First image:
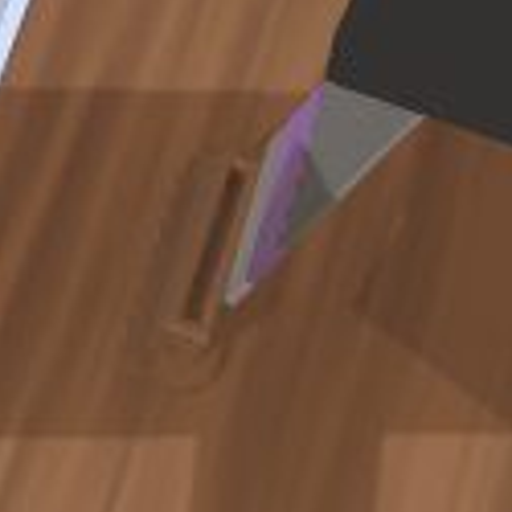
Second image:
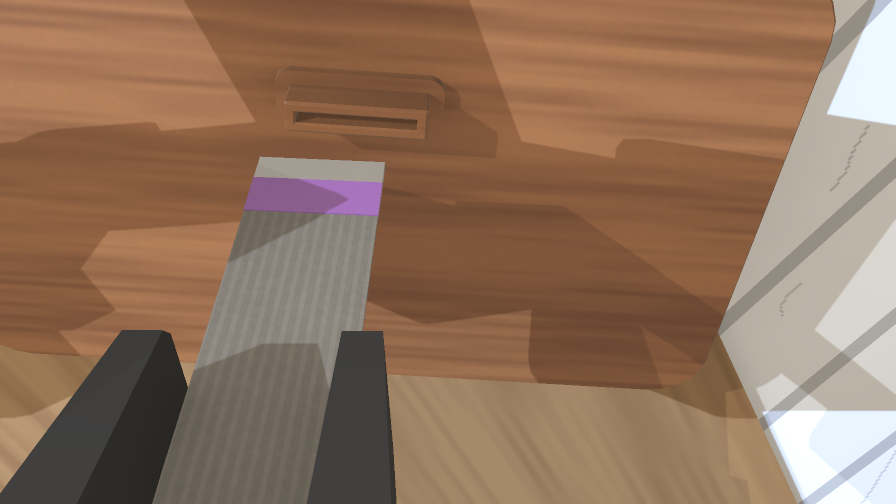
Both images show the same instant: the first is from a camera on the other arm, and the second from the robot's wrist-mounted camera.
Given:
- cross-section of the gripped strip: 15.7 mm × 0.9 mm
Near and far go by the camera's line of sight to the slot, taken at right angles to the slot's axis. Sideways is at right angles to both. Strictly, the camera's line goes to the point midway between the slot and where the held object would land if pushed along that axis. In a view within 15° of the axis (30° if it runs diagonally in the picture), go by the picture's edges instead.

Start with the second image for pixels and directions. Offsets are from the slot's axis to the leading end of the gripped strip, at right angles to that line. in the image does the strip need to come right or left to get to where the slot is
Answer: right

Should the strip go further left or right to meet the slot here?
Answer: right

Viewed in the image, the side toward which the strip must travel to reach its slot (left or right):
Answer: Right

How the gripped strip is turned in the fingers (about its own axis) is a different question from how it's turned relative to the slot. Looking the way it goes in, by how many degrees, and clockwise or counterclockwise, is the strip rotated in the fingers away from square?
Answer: It's rotated 3° clockwise away from square.

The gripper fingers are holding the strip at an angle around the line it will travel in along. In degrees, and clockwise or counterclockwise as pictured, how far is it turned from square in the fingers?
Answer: 3 degrees, clockwise

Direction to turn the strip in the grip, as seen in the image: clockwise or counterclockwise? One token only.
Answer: counterclockwise

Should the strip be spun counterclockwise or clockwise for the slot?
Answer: Clockwise

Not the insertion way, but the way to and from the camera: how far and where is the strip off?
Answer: 1 mm too far from the camera

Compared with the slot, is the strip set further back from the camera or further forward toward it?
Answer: Further back

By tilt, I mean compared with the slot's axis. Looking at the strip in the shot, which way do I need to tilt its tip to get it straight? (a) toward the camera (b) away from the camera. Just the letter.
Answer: b

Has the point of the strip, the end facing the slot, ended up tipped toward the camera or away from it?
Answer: Toward the camera
